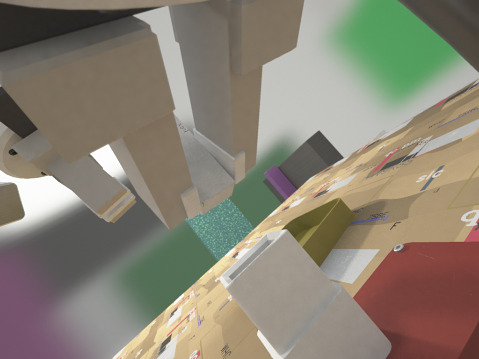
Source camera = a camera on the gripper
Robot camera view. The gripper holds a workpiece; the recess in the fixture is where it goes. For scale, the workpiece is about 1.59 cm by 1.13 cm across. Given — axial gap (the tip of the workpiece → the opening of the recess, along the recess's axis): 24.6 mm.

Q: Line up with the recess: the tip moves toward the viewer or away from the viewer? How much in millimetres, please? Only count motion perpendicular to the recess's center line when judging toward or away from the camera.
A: 0.0 mm

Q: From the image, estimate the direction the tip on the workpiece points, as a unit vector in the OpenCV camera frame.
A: [0.64, 0.70, -0.31]

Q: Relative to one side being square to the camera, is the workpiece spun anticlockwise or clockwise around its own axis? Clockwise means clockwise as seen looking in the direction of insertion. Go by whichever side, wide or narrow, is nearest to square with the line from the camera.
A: Anticlockwise

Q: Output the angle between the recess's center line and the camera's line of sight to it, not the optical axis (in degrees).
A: 80°

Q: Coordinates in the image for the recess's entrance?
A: (250, 255)

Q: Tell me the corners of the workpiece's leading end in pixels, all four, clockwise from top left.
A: (203, 204), (234, 183), (231, 195), (203, 215)

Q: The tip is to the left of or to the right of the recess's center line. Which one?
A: Right

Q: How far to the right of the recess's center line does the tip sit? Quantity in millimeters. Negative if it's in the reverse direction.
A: +4.3

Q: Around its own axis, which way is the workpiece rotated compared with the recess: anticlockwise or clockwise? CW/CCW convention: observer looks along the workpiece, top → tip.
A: Anticlockwise

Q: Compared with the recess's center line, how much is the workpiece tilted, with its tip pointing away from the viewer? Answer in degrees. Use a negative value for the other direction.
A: -14
